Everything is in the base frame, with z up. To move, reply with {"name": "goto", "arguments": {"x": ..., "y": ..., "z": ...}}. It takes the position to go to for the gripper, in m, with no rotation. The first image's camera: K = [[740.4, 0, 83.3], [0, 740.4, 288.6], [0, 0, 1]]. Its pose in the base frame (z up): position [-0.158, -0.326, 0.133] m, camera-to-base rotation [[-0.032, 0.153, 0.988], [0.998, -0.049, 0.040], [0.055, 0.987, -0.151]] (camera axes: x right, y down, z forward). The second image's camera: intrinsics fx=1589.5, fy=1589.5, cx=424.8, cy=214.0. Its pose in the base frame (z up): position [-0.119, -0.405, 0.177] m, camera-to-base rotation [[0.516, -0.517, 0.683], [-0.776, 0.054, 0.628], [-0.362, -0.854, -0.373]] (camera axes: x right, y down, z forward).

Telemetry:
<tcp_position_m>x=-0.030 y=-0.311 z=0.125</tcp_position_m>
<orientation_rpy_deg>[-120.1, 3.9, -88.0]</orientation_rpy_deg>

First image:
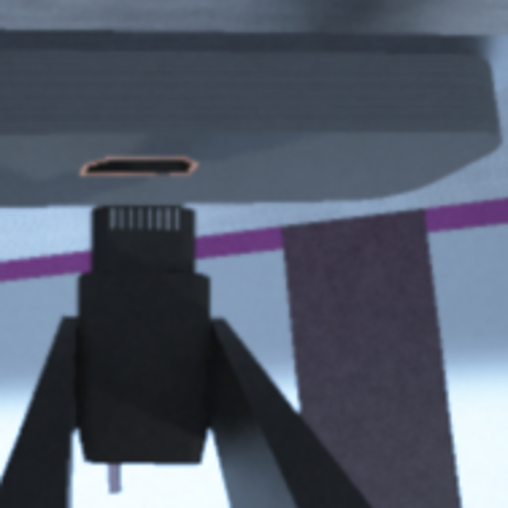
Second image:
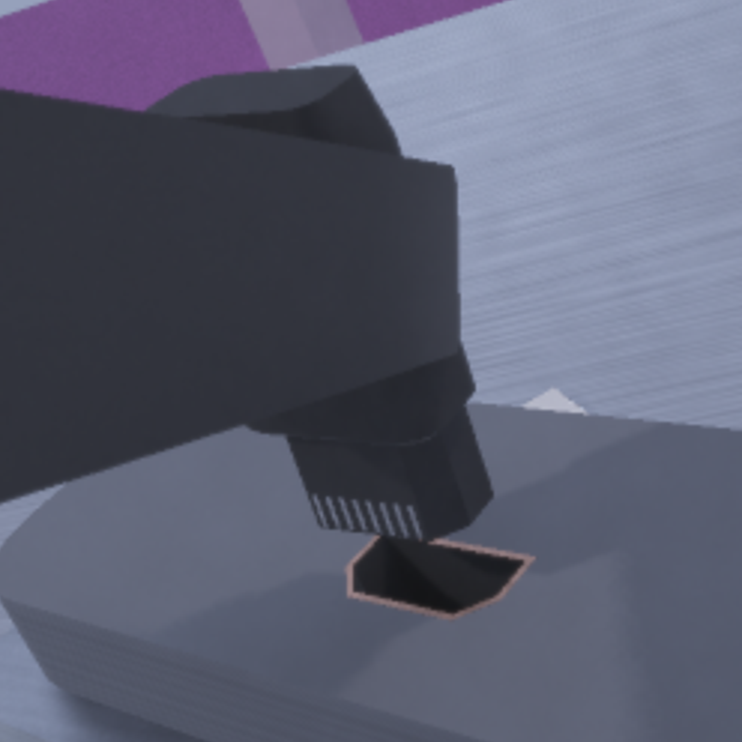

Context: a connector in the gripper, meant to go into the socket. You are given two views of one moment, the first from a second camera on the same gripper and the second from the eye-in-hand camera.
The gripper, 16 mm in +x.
{"name": "goto", "arguments": {"x": -0.014, "y": -0.311, "z": 0.125}}
